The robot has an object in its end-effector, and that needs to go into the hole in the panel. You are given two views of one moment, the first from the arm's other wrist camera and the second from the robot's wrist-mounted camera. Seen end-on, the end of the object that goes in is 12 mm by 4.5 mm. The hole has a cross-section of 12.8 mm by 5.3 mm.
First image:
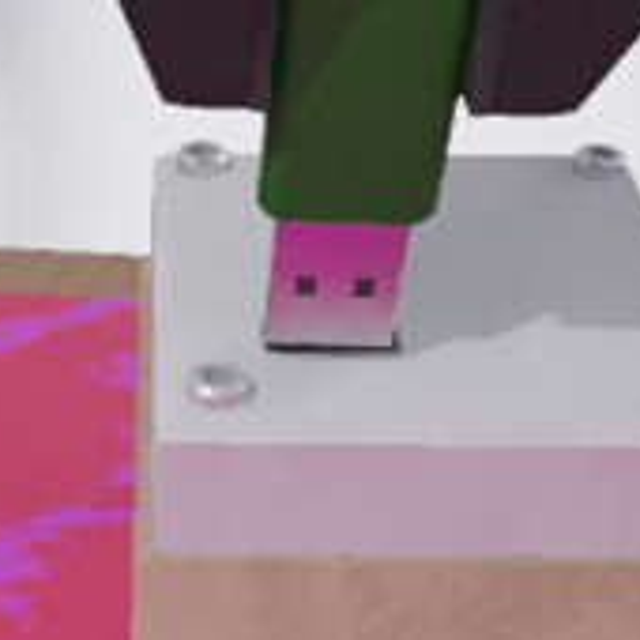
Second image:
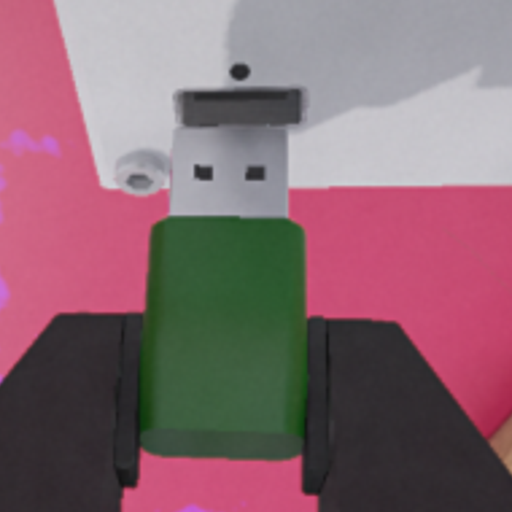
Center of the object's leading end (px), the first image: x=325, y=333
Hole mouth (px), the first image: x=330, y=337
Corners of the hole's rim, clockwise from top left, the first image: x=264, y=322, x=392, y=323, x=399, y=352, x=267, y=351
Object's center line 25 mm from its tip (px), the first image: x=369, y=31
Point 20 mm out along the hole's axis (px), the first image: x=364, y=112
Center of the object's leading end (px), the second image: x=230, y=141
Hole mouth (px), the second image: x=240, y=108
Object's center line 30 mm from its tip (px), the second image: x=222, y=403
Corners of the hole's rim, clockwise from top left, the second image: x=177, y=91, x=304, y=88, x=301, y=123, x=181, y=126
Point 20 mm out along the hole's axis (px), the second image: x=236, y=276
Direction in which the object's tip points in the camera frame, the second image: [0.06, -0.92, 0.38]
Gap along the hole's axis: 0.20 cm
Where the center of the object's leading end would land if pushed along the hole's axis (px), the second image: x=230, y=126
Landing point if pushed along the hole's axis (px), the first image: x=322, y=352
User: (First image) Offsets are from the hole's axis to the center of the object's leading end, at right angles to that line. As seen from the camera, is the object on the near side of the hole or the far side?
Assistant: near
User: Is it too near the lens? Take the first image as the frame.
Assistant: Yes
